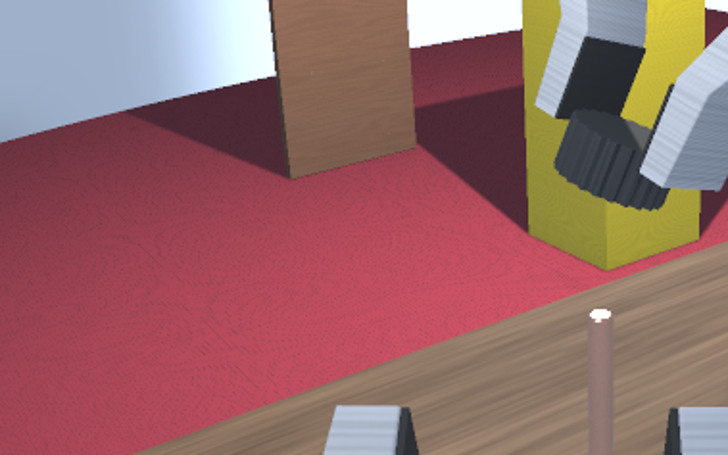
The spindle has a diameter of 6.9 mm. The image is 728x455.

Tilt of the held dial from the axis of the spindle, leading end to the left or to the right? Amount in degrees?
21° left

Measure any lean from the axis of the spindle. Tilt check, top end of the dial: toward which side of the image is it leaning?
Right

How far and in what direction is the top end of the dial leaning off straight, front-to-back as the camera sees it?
2° away from the camera

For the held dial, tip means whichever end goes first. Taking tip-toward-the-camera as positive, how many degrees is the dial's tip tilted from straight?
2 degrees

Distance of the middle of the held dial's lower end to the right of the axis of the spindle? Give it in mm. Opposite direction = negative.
2.1

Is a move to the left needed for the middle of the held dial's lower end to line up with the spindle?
yes

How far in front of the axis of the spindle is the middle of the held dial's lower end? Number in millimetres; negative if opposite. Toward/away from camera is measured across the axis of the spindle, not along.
-1.5

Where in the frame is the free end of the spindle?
[600, 314]

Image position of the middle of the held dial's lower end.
[608, 183]

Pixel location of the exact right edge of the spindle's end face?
[610, 314]

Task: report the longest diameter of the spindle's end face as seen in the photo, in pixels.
20

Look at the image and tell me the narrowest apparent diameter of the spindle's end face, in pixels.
9

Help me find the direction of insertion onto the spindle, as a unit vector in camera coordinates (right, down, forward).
[0.02, 0.88, 0.48]

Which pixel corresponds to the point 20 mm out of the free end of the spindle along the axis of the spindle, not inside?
[600, 242]

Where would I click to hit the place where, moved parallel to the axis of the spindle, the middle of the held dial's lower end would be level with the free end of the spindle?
[608, 311]
